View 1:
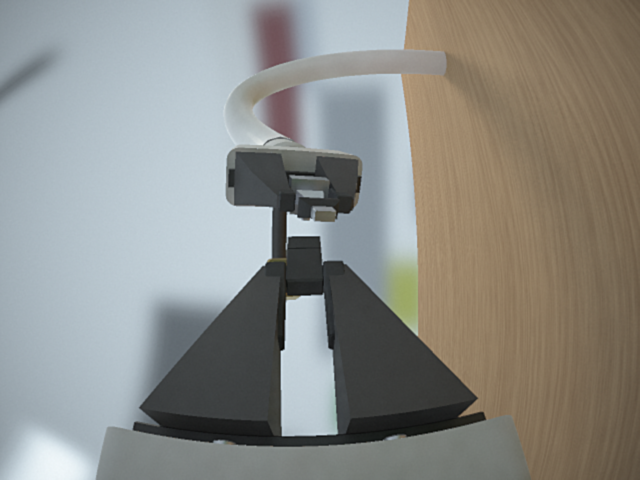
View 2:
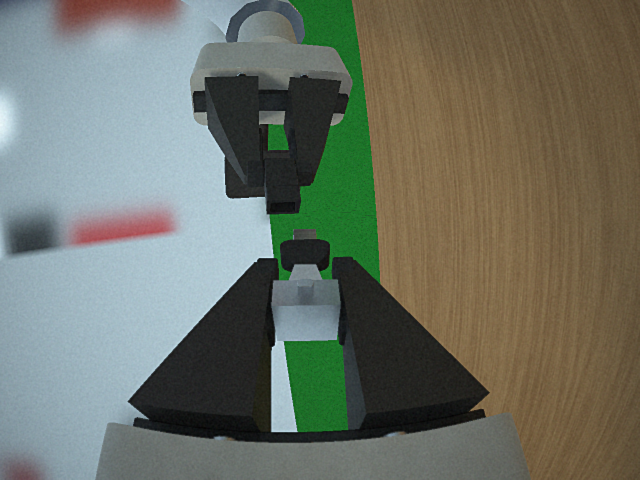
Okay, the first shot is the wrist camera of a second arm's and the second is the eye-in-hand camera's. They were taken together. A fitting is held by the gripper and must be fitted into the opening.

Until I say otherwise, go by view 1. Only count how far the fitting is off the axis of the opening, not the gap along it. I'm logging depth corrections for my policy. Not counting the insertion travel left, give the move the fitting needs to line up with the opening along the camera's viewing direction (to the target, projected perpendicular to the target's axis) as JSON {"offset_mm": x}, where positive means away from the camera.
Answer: {"offset_mm": 8.6}
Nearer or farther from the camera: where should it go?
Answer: farther
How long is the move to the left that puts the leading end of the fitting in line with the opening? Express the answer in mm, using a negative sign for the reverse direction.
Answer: 9.2
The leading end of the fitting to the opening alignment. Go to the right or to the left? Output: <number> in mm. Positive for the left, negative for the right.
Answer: 9.2
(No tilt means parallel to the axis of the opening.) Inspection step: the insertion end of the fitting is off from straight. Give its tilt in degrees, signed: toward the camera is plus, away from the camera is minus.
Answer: 17°
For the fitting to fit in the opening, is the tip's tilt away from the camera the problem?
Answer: No
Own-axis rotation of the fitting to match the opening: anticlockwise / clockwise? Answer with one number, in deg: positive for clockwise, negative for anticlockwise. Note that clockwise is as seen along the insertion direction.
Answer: 7
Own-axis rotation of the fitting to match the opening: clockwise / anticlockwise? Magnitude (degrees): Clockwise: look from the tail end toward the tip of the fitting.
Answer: 7 deg clockwise
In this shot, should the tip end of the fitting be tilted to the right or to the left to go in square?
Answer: It should be tilted to the left.
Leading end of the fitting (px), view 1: (325, 216)
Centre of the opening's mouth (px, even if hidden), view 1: (304, 244)
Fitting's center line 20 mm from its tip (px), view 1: (315, 204)
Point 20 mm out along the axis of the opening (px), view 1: (303, 216)
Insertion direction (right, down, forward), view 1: [0.05, 0.63, -0.78]
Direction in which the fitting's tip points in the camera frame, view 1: [0.22, 0.35, -0.91]
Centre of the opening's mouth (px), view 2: (283, 207)
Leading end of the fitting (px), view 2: (304, 233)
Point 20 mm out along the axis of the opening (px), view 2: (289, 251)
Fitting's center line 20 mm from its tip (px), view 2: (305, 268)
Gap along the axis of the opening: 6.5 mm
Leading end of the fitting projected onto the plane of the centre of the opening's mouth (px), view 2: (302, 220)
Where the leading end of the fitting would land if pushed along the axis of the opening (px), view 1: (326, 225)
